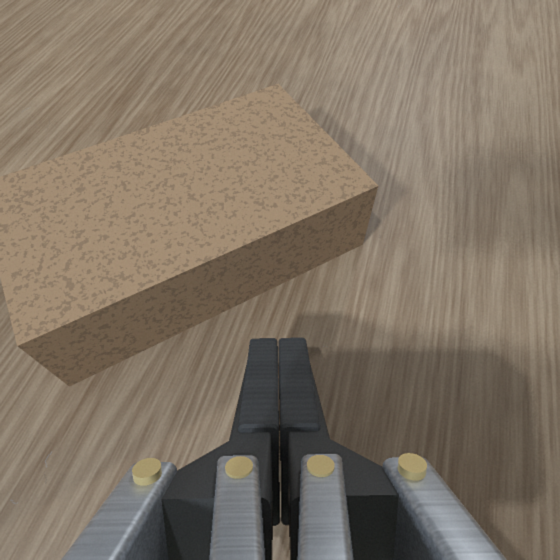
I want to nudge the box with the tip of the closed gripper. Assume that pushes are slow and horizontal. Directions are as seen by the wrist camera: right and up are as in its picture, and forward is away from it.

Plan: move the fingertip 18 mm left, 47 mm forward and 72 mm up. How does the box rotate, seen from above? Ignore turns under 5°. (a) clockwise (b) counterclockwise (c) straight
b

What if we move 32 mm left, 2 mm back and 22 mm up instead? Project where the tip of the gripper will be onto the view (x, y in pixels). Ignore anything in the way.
(168, 302)

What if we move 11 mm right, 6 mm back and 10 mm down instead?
(317, 417)

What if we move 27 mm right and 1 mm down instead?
(371, 380)

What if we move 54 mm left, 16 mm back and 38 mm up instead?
(69, 244)
